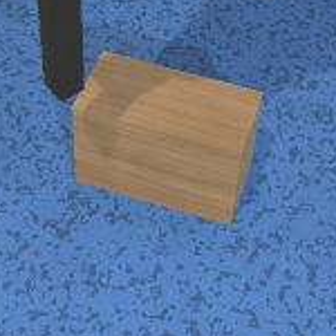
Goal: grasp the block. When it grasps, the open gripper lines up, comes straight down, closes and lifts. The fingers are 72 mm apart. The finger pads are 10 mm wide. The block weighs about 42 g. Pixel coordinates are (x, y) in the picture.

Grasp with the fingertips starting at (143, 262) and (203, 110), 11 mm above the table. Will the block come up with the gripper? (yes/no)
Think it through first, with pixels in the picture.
Way in: clear.
The fingers overlap it by 29 mm from their tips.
Width at the pads: 29 mm
Once gripped, the pads press on it head-on.
Weight: about 42 g
Center of mass: (166, 138), 7 mm horizontally from the middle of where it's gripped
The pads can hold that.
Answer: yes
